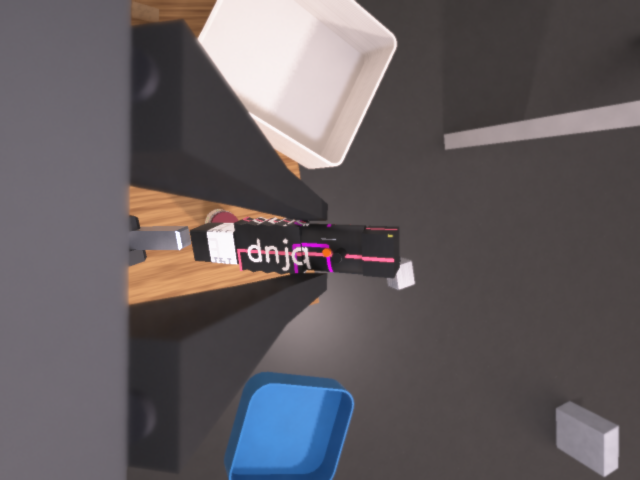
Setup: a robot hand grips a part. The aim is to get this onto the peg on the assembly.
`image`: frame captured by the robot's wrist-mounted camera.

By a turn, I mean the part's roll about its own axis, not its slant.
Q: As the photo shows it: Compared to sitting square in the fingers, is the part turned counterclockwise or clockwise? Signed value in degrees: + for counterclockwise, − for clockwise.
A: 18.2
